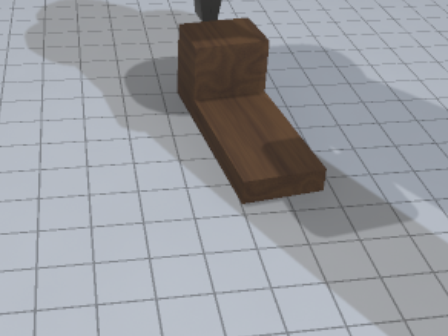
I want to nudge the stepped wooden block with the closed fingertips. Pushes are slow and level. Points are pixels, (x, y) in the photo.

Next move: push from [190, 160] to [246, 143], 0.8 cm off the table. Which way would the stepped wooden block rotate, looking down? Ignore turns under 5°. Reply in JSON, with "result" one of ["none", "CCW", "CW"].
{"result": "CCW"}
